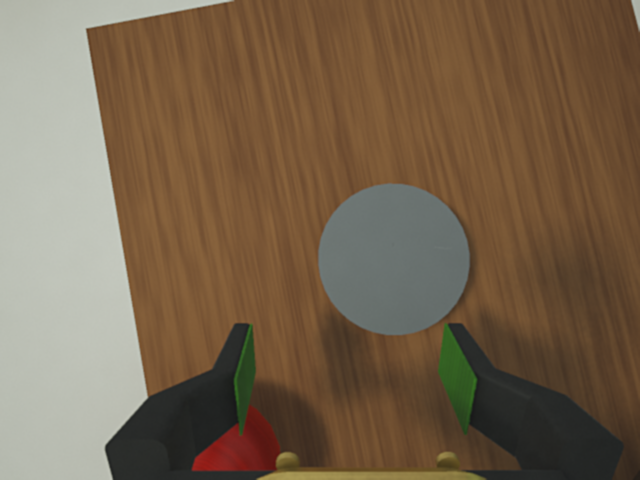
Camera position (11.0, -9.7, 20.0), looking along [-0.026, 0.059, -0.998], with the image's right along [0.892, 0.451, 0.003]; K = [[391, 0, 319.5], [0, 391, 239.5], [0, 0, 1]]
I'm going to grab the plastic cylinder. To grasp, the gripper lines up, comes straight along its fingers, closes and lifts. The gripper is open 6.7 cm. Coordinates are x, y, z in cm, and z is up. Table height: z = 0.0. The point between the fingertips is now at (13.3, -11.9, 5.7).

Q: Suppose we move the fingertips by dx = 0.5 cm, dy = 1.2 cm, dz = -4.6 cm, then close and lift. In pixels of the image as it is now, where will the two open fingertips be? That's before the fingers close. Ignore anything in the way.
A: (291, 309) and (431, 309)

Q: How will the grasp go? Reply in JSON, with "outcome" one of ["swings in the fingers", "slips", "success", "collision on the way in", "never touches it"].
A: {"outcome": "collision on the way in"}

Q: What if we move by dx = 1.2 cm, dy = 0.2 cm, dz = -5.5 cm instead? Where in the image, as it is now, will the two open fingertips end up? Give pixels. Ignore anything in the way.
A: (296, 333) and (430, 333)

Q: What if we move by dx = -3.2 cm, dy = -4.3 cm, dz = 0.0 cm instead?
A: (118, 415) and (307, 415)
